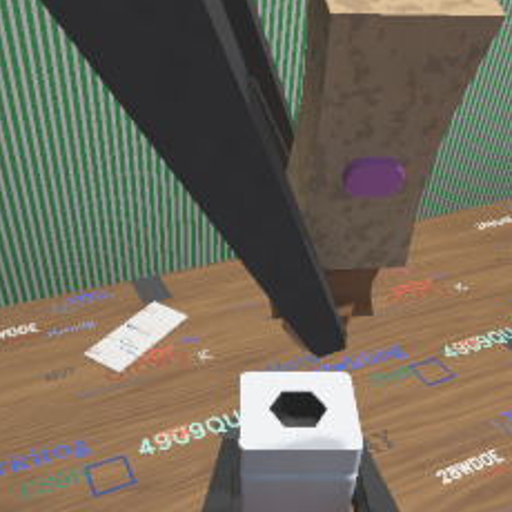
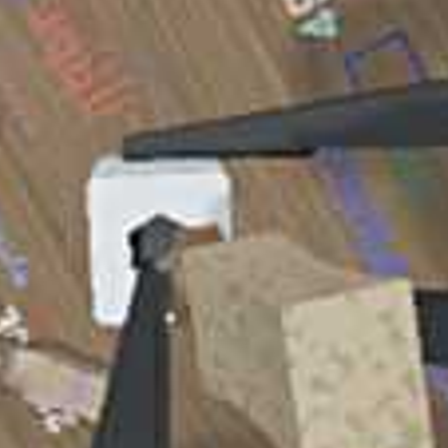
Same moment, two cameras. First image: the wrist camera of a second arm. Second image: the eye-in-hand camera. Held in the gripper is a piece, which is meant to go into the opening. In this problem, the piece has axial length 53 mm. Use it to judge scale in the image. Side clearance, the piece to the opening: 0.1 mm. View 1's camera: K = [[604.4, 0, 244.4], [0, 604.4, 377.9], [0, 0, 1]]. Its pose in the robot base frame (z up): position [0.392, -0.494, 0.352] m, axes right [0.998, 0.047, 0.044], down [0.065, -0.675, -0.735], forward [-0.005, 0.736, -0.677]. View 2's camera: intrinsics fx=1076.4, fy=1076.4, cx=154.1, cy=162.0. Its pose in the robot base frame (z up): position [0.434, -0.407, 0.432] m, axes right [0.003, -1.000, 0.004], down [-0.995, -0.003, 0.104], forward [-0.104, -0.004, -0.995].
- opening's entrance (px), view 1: (298, 408)
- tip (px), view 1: (315, 327)
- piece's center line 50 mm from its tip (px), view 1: (395, 14)
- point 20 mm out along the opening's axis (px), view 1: (305, 329)
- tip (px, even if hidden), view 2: (193, 279)
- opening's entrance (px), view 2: (161, 248)
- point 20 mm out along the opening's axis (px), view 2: (162, 281)
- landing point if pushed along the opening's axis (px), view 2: (187, 240)
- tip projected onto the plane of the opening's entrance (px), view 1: (305, 423)
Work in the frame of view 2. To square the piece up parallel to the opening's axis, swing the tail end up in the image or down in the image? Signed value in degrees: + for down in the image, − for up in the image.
4.3
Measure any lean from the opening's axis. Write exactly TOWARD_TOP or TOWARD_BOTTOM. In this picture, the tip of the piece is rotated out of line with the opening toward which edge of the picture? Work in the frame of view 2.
TOWARD_BOTTOM
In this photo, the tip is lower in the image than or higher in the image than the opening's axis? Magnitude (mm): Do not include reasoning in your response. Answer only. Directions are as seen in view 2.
higher, 1.3 mm
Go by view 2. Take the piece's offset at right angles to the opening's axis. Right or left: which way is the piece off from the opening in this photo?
It's off to the right.
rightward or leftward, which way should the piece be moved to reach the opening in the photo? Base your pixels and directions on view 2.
leftward
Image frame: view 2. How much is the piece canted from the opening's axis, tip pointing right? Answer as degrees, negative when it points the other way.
-13.4
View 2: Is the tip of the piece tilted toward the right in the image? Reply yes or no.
no
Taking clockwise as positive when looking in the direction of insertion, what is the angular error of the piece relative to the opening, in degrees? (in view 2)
-6.4°
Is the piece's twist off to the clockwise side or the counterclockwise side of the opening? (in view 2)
counterclockwise
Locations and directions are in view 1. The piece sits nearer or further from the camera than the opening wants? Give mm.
Nearer, 4.0 mm.
